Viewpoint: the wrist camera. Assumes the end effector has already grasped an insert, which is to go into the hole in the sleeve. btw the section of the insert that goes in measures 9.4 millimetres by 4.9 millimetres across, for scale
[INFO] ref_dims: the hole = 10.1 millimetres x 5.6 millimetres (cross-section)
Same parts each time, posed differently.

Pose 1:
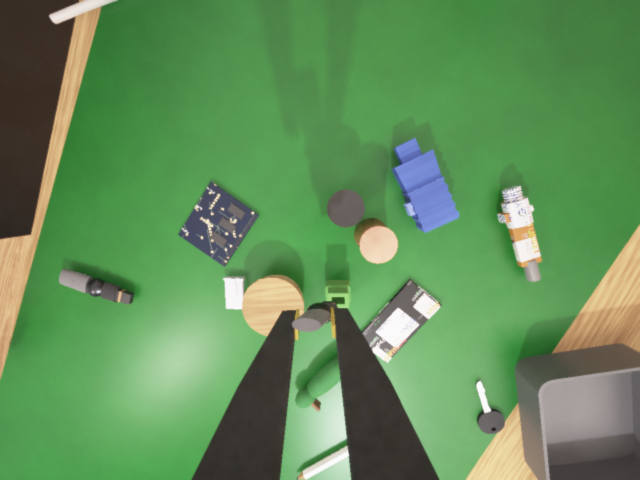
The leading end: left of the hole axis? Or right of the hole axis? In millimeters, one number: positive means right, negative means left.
-5
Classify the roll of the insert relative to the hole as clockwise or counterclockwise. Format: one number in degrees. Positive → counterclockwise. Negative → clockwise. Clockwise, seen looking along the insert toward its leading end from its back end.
0
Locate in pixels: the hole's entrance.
(338, 300)
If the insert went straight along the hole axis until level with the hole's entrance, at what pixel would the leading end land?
(331, 294)
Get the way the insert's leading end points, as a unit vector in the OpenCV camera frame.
[0.21, 0.05, 0.98]

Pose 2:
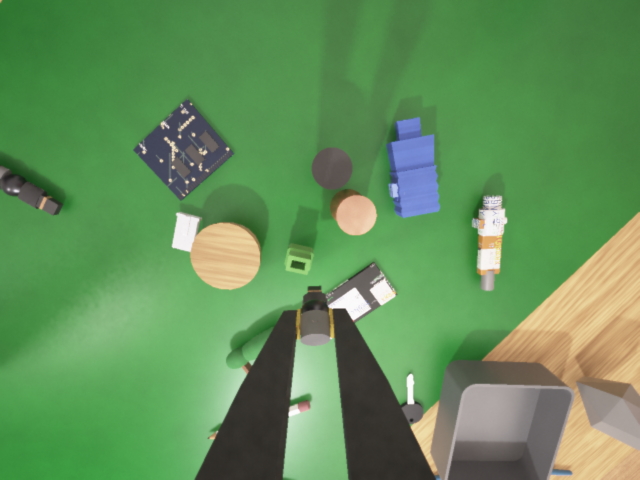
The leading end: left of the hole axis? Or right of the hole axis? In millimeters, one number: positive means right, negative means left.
12
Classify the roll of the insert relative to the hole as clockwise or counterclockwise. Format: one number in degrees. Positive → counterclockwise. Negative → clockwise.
16
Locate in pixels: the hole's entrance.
(298, 265)
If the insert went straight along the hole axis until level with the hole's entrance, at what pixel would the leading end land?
(314, 283)
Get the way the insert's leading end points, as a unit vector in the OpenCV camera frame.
[-0.04, -0.23, 0.97]

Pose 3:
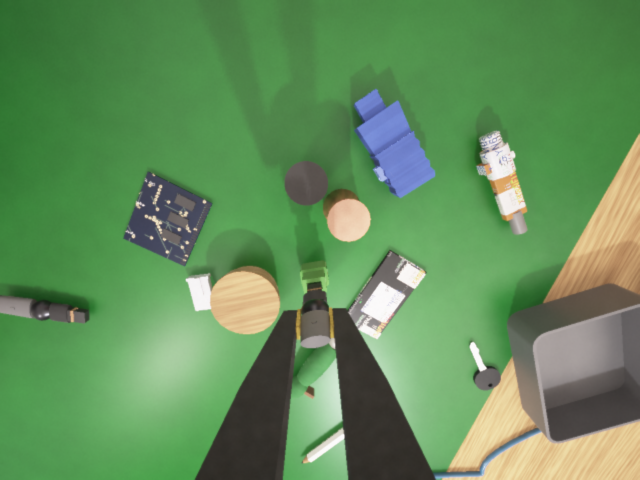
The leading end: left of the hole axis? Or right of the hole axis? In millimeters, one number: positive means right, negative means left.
0
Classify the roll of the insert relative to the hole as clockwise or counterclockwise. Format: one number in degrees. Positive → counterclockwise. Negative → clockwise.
0
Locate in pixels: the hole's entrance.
(314, 286)
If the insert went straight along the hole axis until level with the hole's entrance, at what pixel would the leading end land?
(314, 286)
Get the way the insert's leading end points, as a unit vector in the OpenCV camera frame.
[-0.04, -0.28, 0.96]

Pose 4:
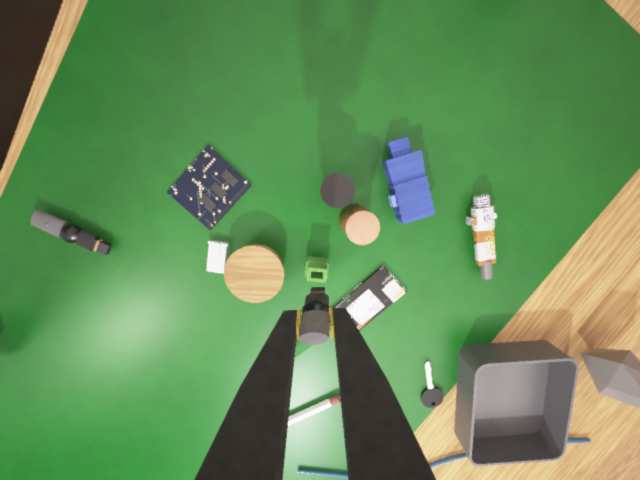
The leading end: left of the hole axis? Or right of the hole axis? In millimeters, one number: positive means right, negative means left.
0
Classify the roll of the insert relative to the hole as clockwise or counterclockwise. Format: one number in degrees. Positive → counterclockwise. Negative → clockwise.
9
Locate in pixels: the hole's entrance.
(317, 275)
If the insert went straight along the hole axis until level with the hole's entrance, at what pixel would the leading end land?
(317, 272)
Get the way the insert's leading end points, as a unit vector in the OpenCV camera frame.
[0.02, -0.21, 0.98]

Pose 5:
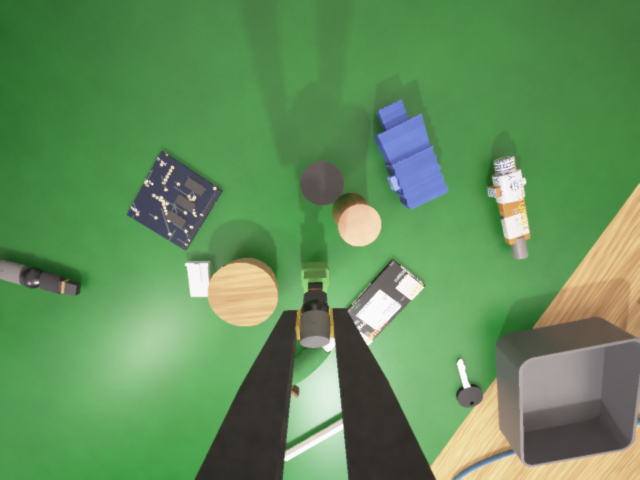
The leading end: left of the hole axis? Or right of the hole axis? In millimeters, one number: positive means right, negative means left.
0
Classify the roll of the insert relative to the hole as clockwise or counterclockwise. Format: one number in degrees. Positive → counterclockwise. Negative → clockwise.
0
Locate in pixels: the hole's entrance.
(315, 286)
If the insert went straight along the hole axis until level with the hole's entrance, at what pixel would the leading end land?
(315, 286)
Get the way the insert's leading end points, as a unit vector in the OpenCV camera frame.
[-0.03, -0.28, 0.96]

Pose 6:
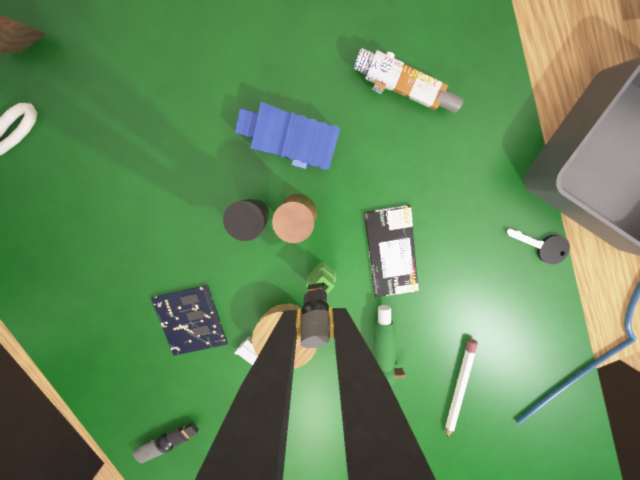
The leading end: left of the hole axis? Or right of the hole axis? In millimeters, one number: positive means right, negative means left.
-4
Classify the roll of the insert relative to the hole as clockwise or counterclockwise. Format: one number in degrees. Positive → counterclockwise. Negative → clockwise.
-38
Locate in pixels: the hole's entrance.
(321, 289)
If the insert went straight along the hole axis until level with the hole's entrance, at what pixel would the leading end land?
(315, 283)
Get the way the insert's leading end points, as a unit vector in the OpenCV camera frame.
[-0.03, -0.28, 0.96]

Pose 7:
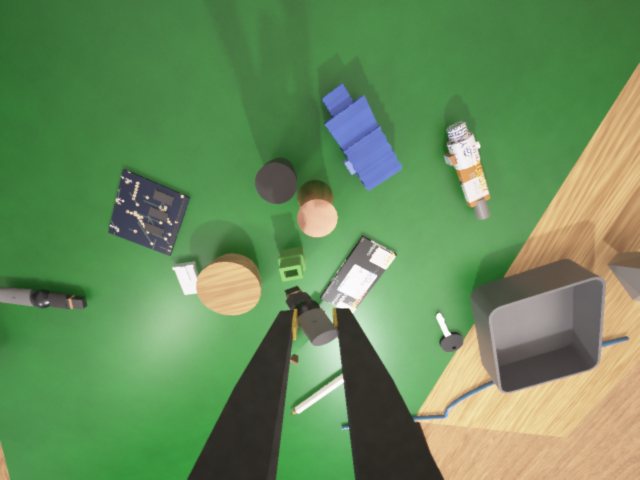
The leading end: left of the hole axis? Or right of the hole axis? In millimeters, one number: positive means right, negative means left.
1
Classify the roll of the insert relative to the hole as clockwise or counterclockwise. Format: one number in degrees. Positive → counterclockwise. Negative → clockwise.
0
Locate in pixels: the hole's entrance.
(291, 273)
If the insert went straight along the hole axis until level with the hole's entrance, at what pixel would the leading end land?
(293, 273)
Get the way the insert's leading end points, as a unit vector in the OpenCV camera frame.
[-0.36, -0.22, 0.91]

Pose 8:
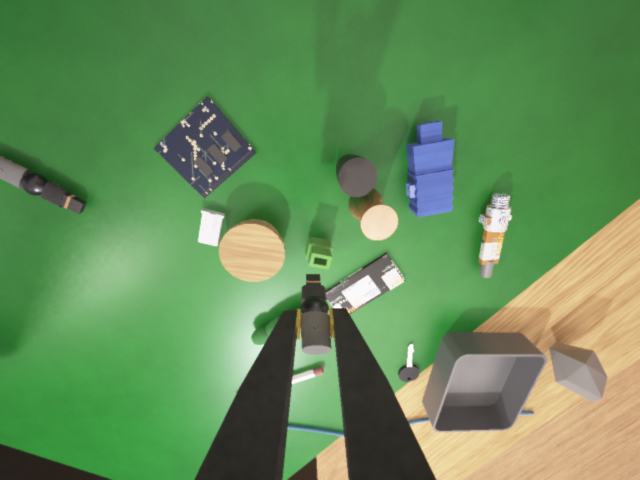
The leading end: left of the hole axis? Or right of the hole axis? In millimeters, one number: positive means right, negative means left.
-7
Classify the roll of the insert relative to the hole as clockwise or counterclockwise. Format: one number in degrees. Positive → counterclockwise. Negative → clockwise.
11
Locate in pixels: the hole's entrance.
(320, 261)
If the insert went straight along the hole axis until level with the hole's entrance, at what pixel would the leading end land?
(311, 257)
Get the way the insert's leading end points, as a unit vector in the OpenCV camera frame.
[-0.06, -0.47, 0.88]
